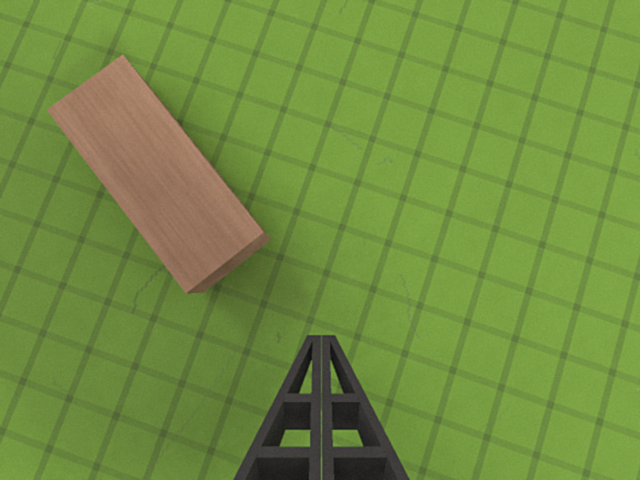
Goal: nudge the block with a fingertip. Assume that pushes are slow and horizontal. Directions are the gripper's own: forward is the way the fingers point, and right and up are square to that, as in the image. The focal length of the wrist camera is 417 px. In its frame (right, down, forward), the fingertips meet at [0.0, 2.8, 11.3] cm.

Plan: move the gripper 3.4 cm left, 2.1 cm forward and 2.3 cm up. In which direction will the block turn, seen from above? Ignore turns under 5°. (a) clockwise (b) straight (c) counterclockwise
b
